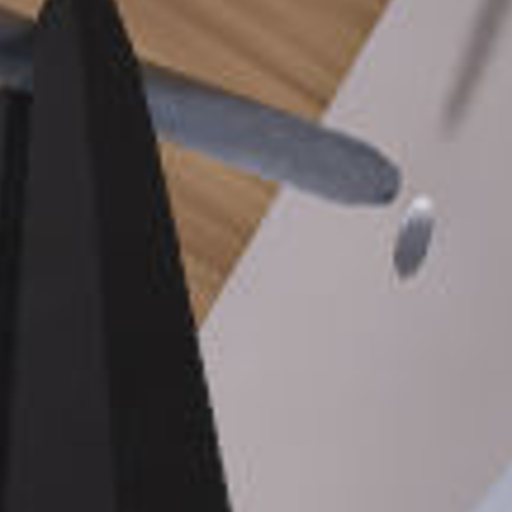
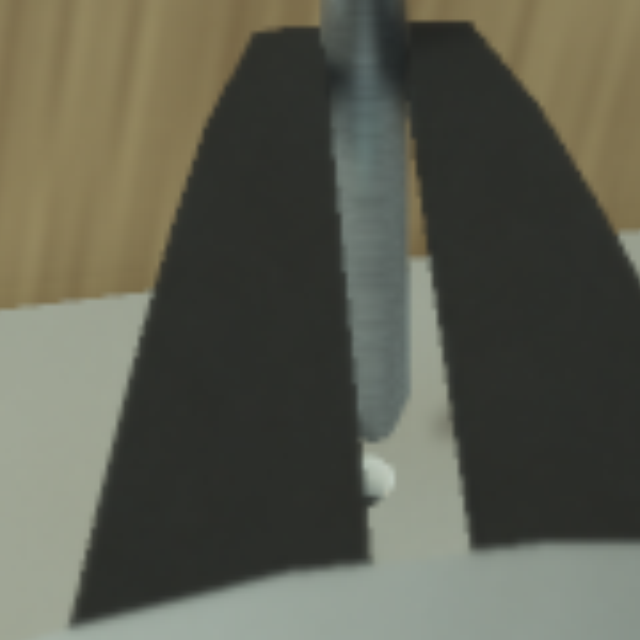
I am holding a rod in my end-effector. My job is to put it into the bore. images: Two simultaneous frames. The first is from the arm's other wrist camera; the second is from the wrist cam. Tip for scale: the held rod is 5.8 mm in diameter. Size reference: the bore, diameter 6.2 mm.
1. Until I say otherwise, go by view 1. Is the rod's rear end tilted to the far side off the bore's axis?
No

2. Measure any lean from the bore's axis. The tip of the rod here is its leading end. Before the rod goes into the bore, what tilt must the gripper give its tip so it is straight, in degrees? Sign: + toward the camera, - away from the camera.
+6°

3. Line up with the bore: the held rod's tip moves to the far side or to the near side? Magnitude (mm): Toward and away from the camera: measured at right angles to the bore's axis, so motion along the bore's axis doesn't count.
0.7 mm to the near side

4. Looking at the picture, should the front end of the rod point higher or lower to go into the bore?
higher

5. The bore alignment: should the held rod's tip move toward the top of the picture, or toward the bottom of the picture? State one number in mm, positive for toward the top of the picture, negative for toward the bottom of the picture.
-3.5

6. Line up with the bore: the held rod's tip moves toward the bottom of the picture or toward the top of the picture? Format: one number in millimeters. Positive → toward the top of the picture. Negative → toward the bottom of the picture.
-3.5

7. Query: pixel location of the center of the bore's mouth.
[413, 237]

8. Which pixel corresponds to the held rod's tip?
[390, 186]

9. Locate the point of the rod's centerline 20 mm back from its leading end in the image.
[173, 107]

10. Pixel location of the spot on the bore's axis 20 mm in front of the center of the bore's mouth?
[187, 166]

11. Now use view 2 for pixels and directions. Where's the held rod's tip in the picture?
[372, 426]

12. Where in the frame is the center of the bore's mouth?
[348, 482]

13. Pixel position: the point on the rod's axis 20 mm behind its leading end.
[367, 205]

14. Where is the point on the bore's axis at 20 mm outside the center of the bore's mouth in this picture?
[315, 257]

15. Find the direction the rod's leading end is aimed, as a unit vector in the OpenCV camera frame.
[0.03, 0.84, 0.54]

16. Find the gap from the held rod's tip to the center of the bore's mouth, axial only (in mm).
2.9

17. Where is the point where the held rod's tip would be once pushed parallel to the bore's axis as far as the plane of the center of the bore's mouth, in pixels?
[376, 457]

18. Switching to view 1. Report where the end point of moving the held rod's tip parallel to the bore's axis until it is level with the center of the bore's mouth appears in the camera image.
[421, 196]

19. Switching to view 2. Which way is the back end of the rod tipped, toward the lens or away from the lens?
Toward the lens

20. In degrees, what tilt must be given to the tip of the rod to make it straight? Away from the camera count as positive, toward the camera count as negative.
-3°
